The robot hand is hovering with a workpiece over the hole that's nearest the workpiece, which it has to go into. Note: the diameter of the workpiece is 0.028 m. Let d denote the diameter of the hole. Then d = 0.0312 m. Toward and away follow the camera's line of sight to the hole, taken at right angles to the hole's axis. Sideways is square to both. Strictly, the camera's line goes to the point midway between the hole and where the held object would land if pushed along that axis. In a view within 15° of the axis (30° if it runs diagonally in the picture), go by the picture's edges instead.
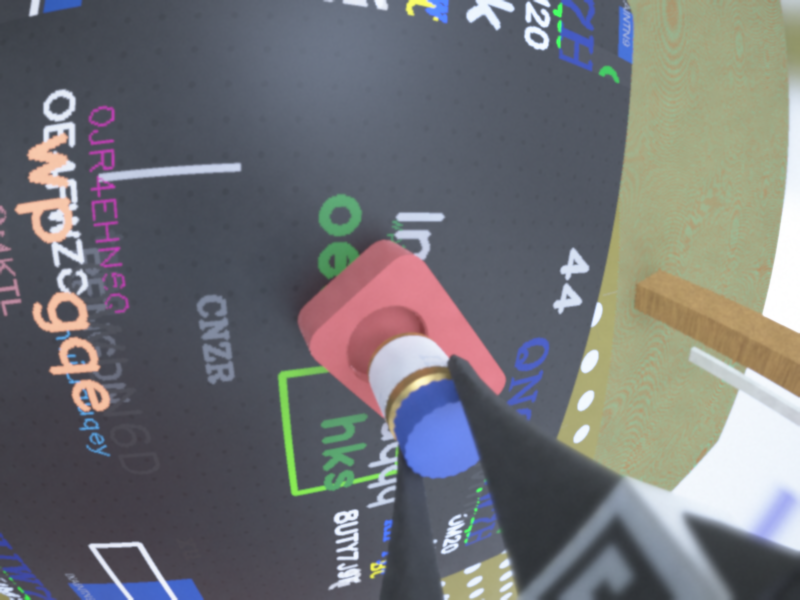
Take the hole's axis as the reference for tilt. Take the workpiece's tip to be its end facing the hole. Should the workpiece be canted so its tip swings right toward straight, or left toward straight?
Left
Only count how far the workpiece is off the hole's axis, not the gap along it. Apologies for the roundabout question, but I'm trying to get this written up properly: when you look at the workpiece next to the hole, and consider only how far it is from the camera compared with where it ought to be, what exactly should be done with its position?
Move it closer to the camera
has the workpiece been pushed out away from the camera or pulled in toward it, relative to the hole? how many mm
pushed out away from the camera, 6.1 mm
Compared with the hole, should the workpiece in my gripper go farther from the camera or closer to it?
It should go closer to the camera.
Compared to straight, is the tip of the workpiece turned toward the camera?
No
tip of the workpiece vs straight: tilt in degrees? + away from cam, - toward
+8°
